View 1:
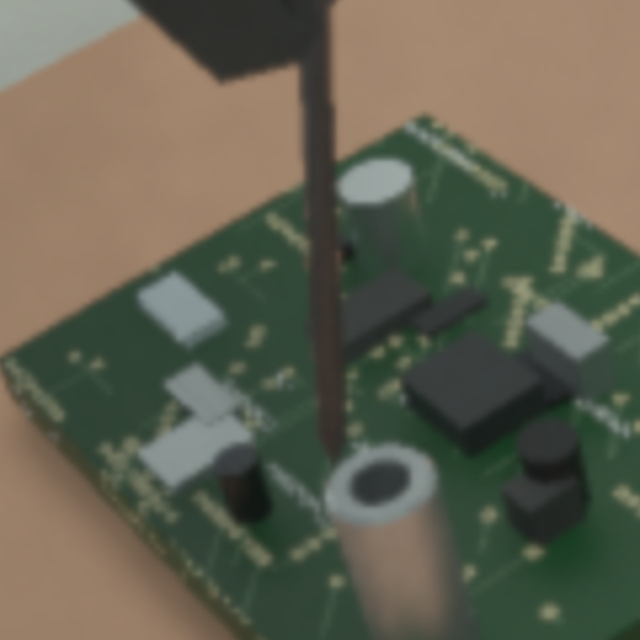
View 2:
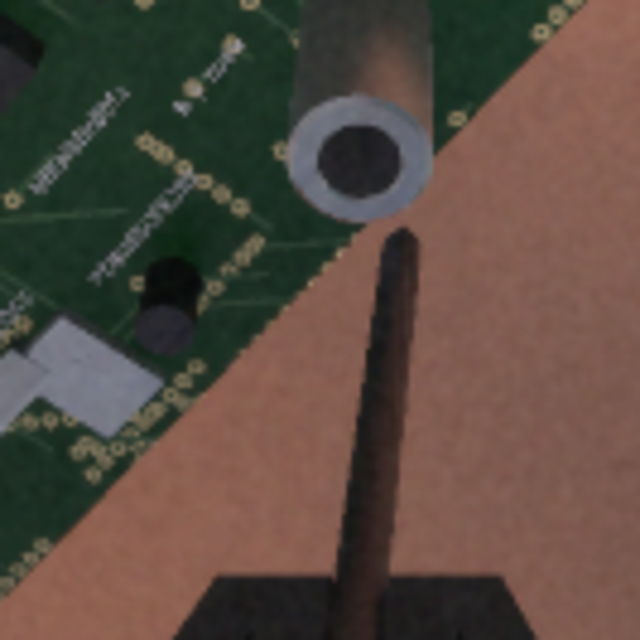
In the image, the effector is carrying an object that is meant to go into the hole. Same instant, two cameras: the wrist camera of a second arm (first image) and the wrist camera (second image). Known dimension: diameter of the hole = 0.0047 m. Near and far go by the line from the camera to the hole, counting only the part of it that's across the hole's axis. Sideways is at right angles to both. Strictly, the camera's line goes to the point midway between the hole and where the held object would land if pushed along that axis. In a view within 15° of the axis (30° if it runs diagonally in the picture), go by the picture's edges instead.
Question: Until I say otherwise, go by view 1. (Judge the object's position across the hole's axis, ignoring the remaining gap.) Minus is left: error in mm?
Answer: -2.7 mm
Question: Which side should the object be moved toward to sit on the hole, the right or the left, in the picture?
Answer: right
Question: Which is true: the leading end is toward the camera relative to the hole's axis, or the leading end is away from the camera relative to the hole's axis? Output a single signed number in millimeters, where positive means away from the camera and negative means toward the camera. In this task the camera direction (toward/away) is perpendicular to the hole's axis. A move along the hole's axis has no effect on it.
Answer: -1.4
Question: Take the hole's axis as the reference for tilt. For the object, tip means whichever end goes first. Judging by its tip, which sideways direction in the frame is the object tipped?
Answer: Left
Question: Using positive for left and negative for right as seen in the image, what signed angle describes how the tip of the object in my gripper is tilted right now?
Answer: 10°
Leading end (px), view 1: (335,466)
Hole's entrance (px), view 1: (379,481)
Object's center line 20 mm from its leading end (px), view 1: (322,236)
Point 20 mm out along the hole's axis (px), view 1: (315,261)
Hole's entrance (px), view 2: (360,163)
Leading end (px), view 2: (404,227)
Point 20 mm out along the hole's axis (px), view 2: (350,382)
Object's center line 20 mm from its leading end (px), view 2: (383,395)
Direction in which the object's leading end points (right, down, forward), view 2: [0.00, -0.36, 0.93]
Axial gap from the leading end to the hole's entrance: 3.7 mm
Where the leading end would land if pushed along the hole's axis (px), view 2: (404,191)
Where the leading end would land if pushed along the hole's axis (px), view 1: (347,504)
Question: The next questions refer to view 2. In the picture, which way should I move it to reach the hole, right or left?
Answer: left
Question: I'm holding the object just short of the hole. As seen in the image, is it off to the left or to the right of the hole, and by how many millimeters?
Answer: To the right, 2.5 mm
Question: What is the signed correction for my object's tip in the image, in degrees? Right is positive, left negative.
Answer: -3°
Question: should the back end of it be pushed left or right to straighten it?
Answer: right
